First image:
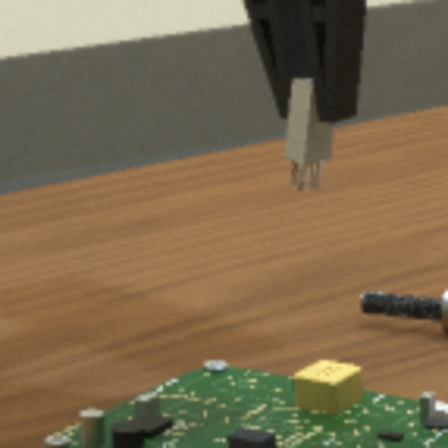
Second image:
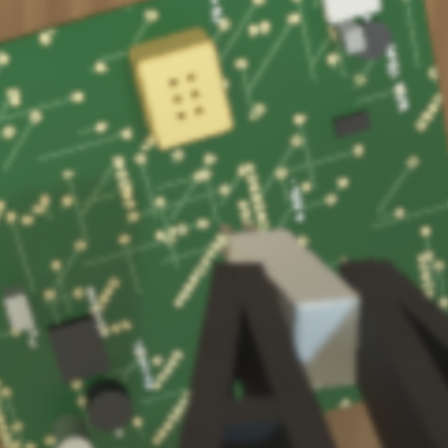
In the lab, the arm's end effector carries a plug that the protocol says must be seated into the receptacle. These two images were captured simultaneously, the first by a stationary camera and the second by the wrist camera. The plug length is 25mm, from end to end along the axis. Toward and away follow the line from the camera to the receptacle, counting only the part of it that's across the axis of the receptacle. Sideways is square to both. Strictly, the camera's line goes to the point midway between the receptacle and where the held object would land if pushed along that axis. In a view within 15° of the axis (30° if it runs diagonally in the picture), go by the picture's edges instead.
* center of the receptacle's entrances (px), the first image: [328, 370]
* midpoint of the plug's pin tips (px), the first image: [304, 188]

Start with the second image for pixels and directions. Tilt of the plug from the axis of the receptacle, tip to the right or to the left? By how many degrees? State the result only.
left, 7 deg

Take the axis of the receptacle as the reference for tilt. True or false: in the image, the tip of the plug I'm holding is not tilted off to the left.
False
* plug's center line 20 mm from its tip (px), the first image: [313, 101]
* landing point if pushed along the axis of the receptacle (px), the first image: [307, 369]

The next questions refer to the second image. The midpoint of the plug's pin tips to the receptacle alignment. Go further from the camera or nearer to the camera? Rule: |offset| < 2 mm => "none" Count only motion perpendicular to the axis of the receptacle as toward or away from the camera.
none

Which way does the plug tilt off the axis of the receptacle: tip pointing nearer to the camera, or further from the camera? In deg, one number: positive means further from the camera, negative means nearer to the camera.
1

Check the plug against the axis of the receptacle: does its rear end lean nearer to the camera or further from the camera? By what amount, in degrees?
nearer, 1 deg
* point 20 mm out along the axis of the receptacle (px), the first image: [326, 284]
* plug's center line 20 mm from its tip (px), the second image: [306, 323]

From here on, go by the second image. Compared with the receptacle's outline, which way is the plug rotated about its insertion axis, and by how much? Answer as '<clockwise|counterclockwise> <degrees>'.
clockwise 14

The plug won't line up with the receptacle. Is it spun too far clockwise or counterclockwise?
It's spun 14° too far clockwise.

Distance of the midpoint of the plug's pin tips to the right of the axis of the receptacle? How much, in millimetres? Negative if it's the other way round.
-5

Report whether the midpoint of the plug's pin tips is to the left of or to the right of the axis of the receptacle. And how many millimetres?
left, 5 mm
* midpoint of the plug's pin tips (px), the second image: [234, 247]
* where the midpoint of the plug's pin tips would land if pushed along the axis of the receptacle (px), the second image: [159, 116]
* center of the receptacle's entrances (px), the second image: [186, 97]
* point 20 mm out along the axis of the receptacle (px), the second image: [221, 150]
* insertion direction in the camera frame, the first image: [0.03, 1.00, 0.08]

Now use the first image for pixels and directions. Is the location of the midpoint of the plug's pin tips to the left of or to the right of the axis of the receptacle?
left

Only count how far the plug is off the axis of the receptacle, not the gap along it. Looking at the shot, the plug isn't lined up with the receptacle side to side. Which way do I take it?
Right
